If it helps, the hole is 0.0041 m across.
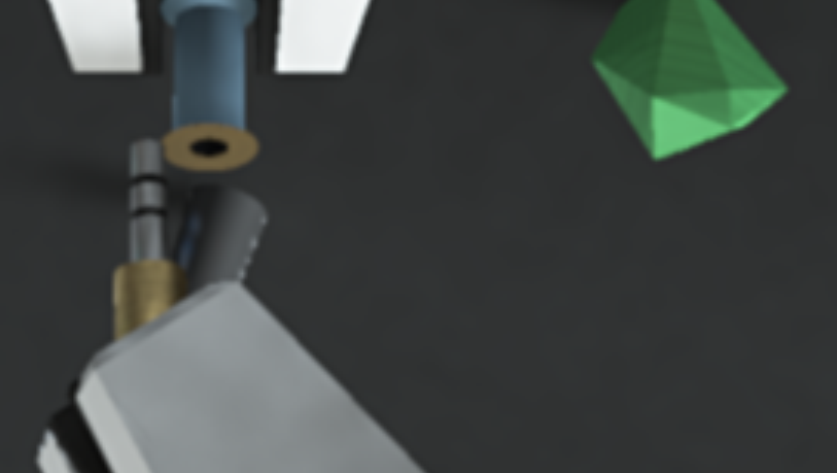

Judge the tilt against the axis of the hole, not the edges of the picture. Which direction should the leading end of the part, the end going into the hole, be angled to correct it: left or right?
right
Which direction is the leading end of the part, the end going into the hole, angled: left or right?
left
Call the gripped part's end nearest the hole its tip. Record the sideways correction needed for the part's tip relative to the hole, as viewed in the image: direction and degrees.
Right, 2°
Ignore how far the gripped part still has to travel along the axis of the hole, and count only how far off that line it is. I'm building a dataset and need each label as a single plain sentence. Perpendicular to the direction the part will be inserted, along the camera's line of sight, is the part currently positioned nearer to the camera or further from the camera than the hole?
It is positioned nearer to the camera.
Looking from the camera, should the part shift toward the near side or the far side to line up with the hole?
Far side
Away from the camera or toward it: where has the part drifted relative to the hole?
Toward it
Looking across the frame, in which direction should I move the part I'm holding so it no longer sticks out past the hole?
To the right.
